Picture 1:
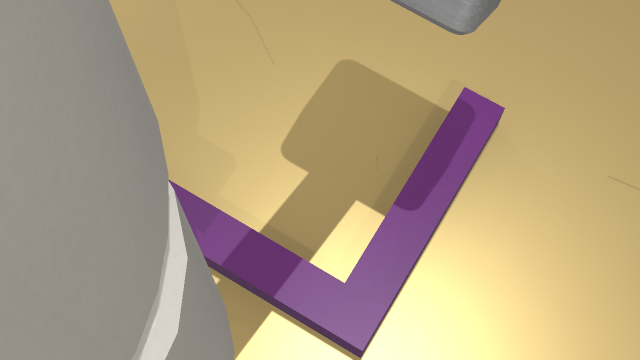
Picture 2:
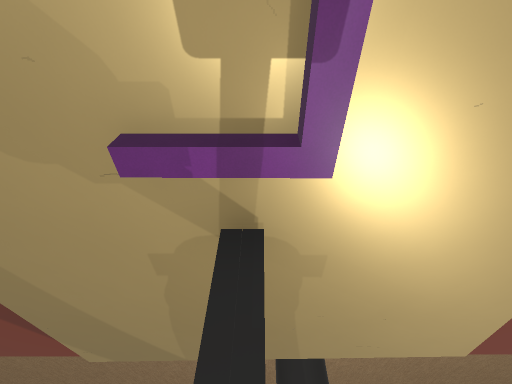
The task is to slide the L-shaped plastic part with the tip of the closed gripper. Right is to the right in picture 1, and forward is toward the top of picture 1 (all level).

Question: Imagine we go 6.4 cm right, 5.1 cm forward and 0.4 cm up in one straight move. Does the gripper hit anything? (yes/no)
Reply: yes
